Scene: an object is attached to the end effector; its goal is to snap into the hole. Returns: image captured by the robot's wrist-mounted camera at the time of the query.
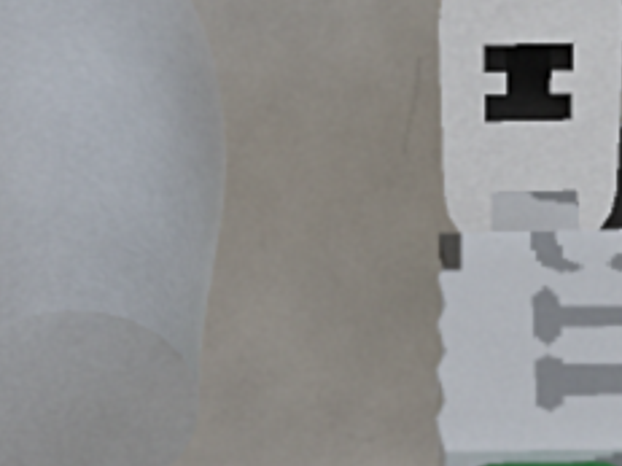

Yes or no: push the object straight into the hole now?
Yes. It's lined up and straight, so push it straight in.
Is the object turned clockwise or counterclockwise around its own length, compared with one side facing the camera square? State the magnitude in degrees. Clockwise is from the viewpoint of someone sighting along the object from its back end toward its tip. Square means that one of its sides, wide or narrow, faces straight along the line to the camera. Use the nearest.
clockwise, 2°
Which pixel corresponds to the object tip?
x=533, y=224
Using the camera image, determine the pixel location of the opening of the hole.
x=528, y=83
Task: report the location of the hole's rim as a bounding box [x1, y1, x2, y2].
[483, 42, 573, 122]
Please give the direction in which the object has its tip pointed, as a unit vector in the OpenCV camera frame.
[0.01, -0.79, 0.62]
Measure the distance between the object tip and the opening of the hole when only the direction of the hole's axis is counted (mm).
19.3 mm
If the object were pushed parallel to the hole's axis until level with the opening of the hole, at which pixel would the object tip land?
x=528, y=83
